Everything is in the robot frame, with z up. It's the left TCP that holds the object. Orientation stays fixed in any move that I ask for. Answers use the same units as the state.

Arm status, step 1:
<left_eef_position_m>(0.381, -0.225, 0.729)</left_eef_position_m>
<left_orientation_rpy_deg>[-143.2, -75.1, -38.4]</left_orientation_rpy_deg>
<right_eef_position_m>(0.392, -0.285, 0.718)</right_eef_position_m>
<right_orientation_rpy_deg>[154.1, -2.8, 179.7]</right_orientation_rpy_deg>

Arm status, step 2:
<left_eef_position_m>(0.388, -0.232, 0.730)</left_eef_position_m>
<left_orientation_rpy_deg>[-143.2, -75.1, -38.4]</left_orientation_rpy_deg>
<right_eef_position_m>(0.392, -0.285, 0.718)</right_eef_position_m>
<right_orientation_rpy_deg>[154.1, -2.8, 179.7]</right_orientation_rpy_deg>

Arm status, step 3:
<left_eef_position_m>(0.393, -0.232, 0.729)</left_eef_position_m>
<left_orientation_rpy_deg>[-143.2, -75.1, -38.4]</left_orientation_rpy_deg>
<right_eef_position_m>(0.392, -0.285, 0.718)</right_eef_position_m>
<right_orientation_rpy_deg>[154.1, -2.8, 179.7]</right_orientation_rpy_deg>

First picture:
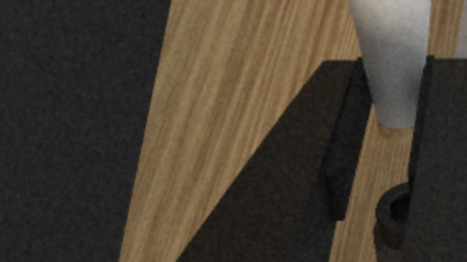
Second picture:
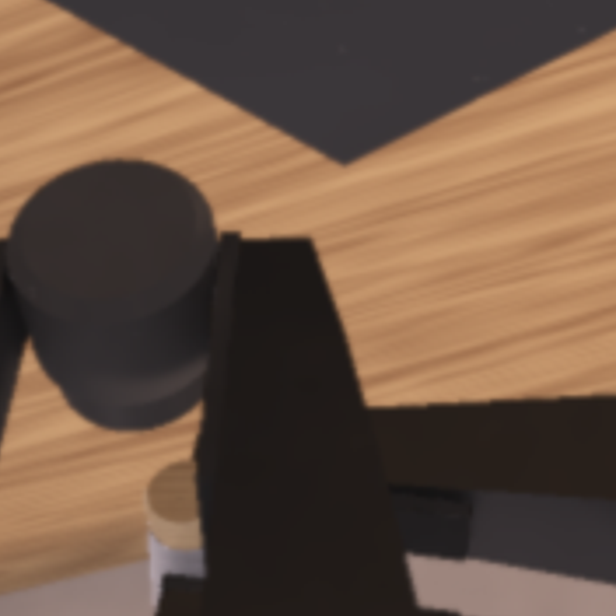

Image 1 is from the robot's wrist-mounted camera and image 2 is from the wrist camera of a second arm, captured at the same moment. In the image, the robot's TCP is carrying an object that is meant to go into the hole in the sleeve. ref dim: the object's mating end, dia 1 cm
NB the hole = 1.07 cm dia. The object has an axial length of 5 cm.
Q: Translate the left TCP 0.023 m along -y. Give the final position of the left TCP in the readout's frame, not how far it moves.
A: (0.393, -0.255, 0.729)
